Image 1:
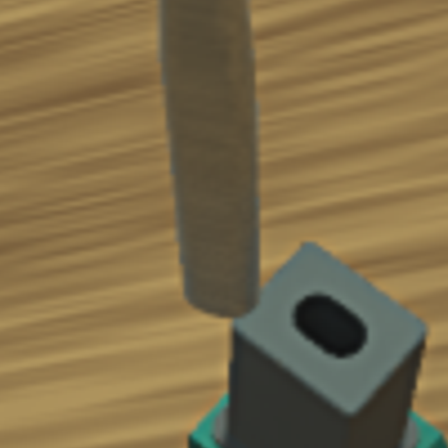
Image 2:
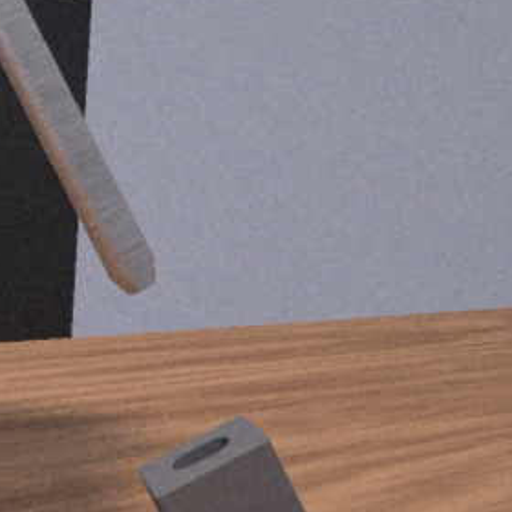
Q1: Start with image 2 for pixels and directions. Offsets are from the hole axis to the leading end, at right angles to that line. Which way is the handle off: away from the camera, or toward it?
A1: away

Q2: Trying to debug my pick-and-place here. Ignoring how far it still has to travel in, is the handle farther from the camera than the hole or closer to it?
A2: Farther

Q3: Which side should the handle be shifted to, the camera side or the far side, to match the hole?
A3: The camera side, 16.5 mm.

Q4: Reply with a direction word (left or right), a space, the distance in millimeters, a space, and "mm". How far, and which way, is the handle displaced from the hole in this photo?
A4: right 3.8 mm

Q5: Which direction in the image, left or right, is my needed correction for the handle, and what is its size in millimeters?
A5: Left, 3.8 mm

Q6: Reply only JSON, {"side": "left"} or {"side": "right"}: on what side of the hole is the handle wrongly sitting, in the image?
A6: {"side": "right"}

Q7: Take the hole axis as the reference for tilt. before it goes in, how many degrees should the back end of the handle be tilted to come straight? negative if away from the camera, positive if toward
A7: +3.5°

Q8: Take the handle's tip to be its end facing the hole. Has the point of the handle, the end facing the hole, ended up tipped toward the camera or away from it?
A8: Toward the camera

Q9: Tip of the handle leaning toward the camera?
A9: Yes
